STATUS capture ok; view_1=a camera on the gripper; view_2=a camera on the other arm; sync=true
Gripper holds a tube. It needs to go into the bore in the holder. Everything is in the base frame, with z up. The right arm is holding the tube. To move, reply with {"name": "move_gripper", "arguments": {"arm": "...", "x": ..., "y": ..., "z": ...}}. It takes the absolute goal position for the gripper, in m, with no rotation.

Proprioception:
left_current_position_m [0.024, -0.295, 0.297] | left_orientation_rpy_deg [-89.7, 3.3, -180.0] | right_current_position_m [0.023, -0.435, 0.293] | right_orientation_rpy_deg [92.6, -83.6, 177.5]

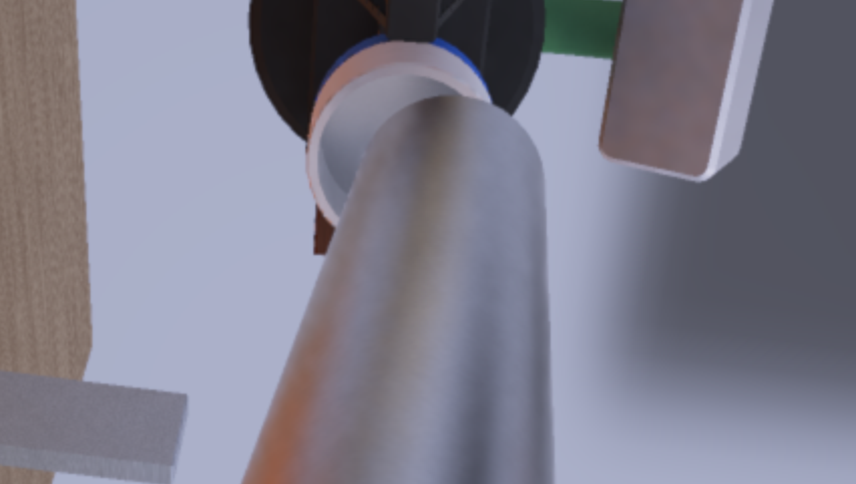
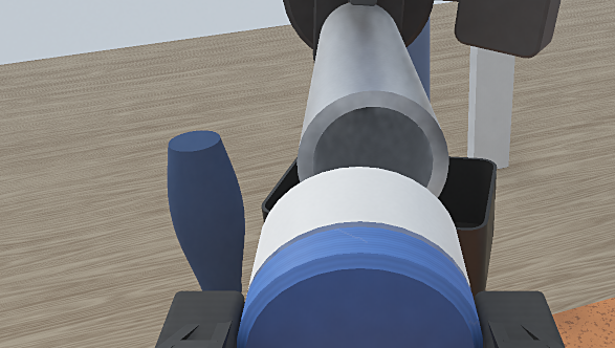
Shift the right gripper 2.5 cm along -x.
{"name": "move_gripper", "arguments": {"arm": "right", "x": -0.002, "y": -0.435, "z": 0.293}}
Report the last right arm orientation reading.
[92.6, -83.6, 177.5]
